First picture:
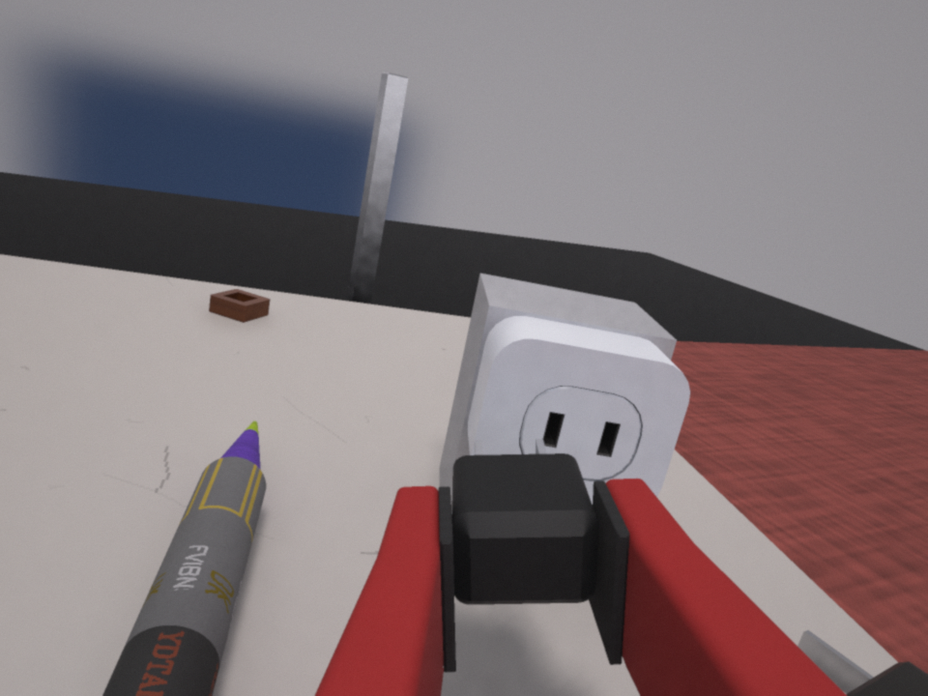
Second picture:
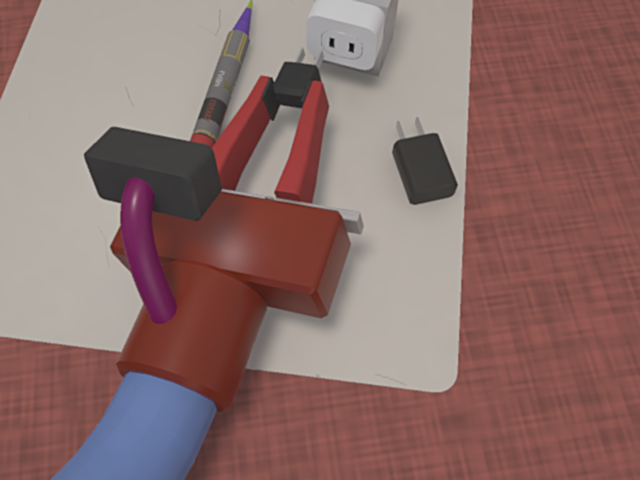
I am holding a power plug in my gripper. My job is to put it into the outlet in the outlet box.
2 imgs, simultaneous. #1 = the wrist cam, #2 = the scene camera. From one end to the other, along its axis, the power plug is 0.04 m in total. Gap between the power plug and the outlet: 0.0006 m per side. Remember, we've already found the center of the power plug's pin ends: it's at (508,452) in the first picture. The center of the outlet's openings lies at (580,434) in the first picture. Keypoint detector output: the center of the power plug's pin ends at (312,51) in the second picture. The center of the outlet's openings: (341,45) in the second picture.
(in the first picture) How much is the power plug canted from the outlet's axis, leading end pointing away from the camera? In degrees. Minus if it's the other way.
1
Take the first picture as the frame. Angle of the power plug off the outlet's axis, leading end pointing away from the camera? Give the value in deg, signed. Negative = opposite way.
1
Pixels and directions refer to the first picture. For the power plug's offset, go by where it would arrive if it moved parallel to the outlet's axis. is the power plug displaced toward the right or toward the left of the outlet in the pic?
toward the left
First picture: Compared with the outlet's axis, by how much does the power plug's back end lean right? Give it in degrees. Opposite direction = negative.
-1
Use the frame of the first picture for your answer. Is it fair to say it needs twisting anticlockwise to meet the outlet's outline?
No
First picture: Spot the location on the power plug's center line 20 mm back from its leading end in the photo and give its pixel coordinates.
(516,501)
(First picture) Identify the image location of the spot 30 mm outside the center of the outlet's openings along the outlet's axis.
(613,506)
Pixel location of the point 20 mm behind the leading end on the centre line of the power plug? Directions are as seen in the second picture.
(301,75)
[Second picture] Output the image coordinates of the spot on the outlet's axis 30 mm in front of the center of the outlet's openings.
(327,81)
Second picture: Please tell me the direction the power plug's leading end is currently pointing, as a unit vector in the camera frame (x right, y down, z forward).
[0.33, -0.84, 0.42]
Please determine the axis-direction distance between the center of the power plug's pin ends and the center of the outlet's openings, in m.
0.0074 m
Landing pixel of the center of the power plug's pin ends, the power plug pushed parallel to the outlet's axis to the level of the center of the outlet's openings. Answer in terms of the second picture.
(316,42)
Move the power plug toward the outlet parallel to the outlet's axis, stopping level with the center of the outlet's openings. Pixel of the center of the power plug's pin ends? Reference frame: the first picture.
(505,437)
